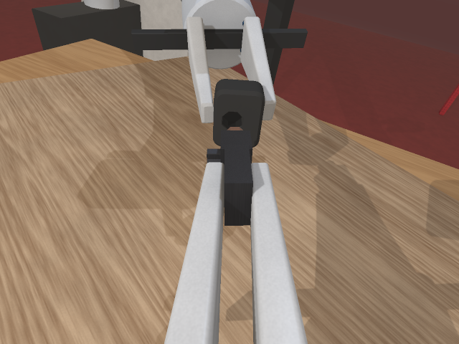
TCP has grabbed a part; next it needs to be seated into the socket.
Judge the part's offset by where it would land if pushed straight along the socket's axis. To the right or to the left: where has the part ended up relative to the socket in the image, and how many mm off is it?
To the right, 1.4 mm

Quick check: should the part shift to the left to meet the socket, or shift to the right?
It should shift to the left.

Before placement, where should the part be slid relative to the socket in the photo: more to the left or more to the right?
It should be slid more to the left.

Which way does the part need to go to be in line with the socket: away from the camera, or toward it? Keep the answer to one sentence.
It needs to go away from the camera.

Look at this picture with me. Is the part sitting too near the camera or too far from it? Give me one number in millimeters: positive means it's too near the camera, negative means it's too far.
+1.8 mm

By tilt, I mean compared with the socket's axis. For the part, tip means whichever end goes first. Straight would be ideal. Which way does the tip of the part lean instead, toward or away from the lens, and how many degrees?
Away from the lens, 3°

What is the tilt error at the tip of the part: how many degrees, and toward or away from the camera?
3° away from the camera

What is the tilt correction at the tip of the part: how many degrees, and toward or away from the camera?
3° toward the camera
